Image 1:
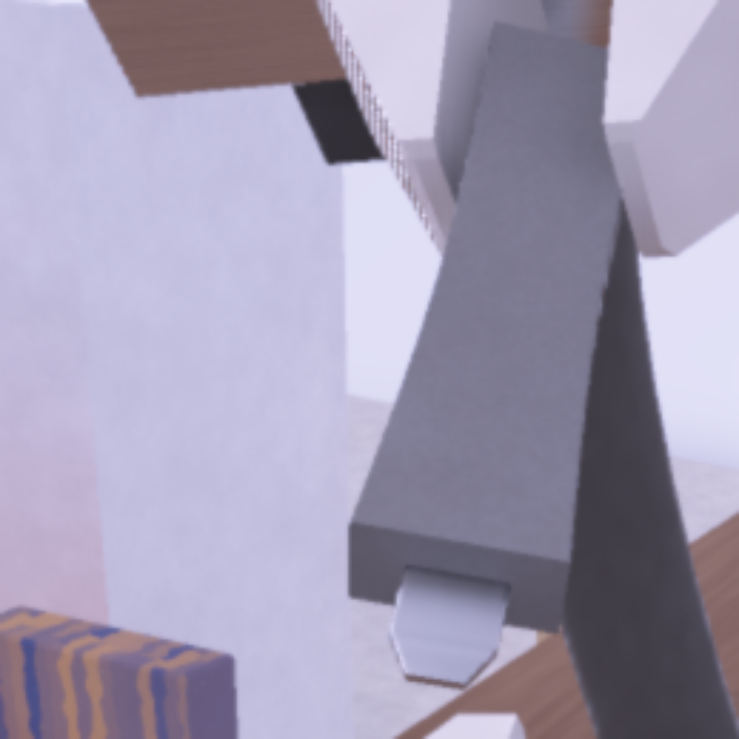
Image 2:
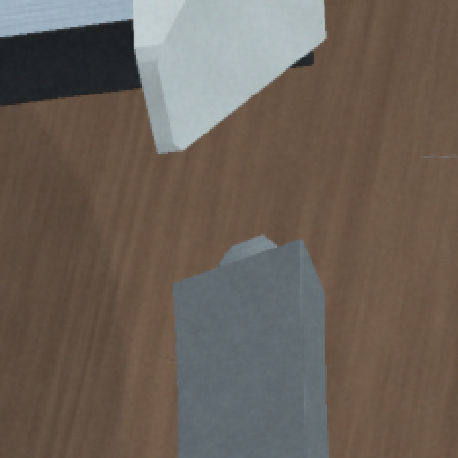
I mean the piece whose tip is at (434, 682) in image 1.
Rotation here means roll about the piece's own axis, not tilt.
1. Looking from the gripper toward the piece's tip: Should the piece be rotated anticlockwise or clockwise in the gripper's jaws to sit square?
clockwise
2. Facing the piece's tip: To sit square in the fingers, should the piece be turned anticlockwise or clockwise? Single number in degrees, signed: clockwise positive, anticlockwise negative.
-21
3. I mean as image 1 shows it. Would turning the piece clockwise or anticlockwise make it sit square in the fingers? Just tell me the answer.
anticlockwise
